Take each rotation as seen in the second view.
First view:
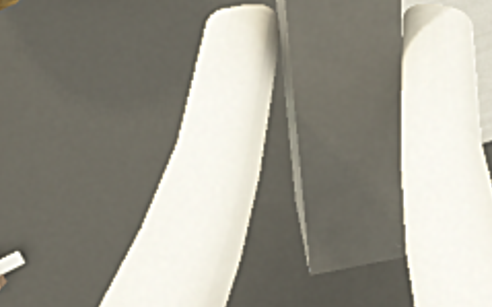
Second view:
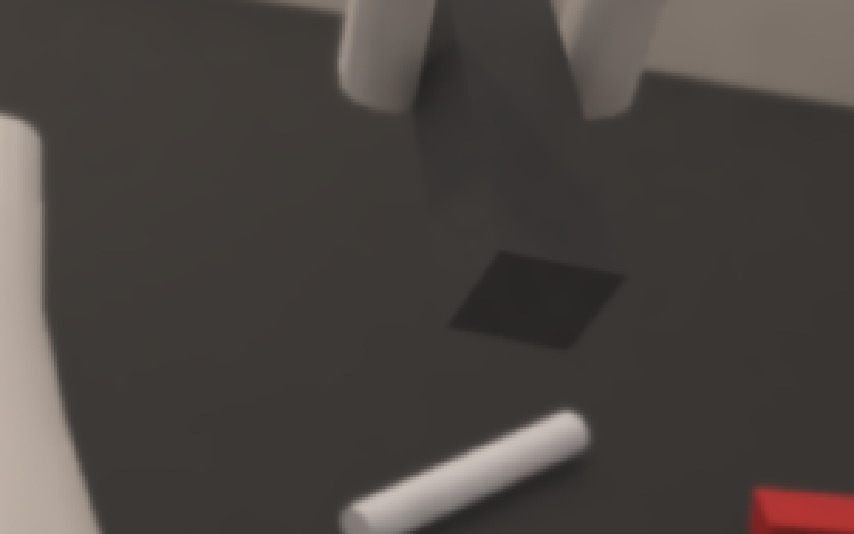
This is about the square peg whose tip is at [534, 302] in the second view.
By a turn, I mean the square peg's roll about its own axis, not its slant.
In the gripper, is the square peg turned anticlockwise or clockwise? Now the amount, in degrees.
Clockwise, 13 deg
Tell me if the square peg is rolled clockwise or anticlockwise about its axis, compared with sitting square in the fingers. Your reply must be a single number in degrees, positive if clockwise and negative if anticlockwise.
13
